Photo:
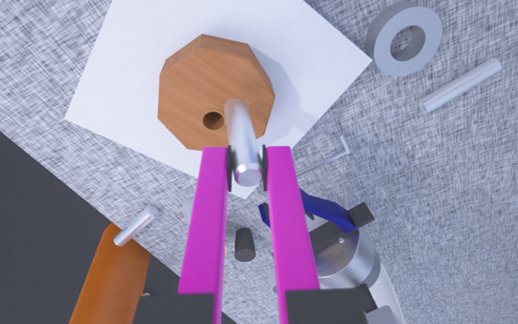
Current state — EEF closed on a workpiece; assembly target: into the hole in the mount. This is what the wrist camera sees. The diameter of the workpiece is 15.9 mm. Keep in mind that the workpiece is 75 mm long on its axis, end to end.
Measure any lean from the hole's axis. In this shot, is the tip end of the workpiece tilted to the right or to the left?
It's tilted to the left.
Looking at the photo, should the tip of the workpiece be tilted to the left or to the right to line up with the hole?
To the right.
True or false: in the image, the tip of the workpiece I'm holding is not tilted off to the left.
False
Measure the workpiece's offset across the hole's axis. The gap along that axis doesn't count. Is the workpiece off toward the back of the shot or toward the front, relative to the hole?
Toward the front
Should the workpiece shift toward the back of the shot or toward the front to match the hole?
Toward the back
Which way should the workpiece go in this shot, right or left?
It should go left.
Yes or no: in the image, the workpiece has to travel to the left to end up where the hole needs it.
Yes
